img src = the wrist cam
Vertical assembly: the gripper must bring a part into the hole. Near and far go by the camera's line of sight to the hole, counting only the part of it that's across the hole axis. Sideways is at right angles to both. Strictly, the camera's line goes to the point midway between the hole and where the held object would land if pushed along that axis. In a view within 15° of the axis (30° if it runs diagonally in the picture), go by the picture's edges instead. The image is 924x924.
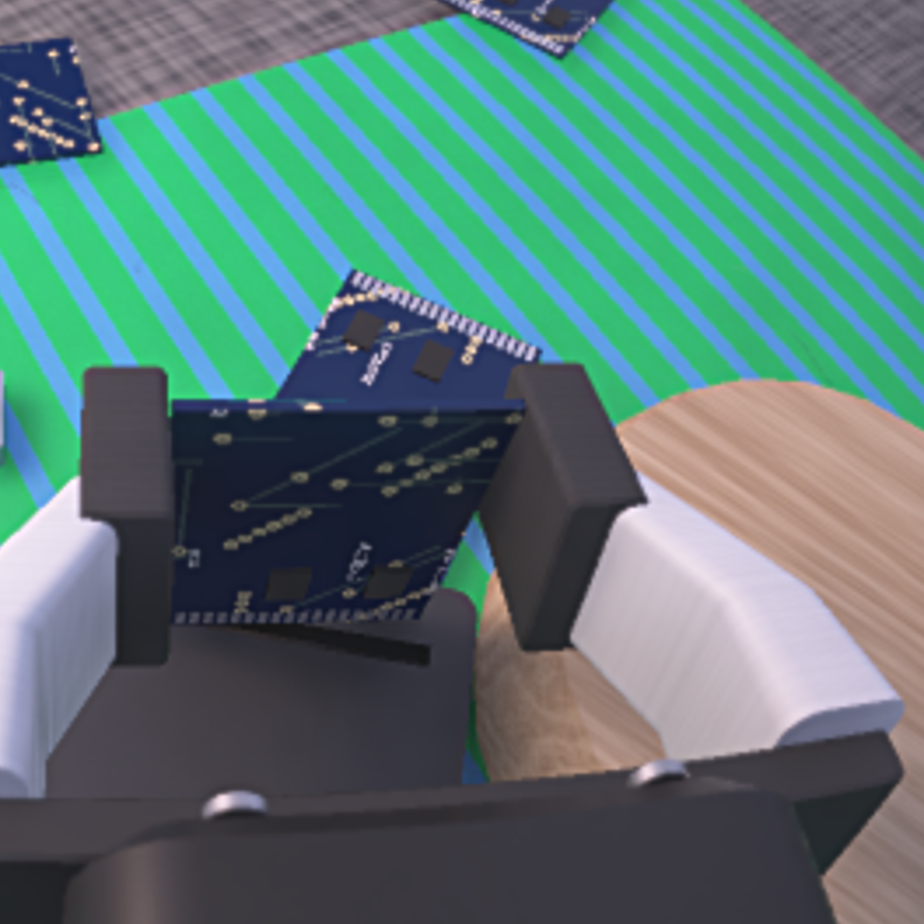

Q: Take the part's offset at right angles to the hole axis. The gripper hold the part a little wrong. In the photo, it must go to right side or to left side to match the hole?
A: Right side
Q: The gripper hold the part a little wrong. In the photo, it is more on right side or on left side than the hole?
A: Left side
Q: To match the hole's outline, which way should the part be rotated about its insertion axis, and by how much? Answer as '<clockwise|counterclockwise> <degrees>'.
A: clockwise 13
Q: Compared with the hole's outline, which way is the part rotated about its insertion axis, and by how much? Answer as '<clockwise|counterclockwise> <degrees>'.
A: counterclockwise 13
